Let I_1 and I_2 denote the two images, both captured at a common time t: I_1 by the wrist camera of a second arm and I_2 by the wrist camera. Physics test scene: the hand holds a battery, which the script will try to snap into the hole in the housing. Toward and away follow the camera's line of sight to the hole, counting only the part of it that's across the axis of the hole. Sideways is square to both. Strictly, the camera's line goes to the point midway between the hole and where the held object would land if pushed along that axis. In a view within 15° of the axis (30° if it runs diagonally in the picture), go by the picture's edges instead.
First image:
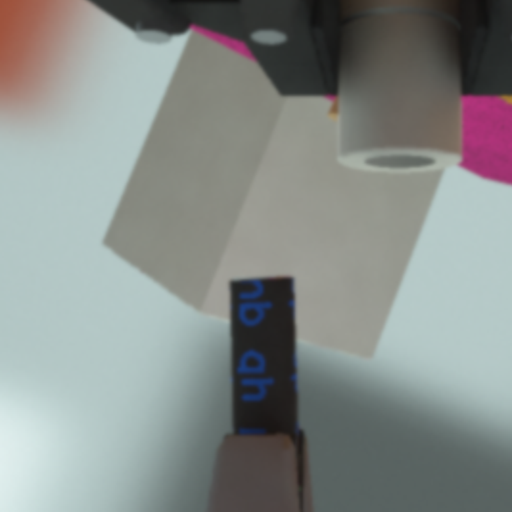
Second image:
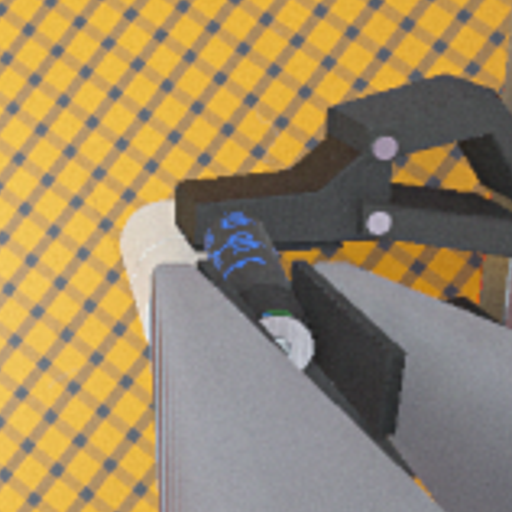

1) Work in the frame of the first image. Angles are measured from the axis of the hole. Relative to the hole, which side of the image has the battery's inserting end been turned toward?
Left
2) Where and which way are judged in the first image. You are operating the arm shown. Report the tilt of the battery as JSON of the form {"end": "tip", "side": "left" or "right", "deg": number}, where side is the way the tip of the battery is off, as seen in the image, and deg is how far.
{"end": "tip", "side": "left", "deg": 2.6}
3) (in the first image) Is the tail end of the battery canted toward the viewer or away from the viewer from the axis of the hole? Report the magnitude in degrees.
away, 3.1°
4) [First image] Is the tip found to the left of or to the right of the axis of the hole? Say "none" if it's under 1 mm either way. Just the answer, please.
left
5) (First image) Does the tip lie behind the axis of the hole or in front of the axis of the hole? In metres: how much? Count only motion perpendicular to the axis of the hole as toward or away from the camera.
0.000 m
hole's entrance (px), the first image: (400, 161)
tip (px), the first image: (262, 277)
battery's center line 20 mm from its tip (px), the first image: (265, 402)
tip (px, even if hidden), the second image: (235, 240)
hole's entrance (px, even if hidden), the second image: (199, 323)
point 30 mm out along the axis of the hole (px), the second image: (226, 387)
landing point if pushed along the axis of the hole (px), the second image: (216, 210)
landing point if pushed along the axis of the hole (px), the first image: (264, 159)
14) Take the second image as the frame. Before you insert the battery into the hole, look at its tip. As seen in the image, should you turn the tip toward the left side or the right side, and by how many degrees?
The left side, 4.0 degrees
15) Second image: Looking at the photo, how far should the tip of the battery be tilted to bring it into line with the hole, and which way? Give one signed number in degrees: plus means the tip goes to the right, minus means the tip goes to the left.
-4.0°
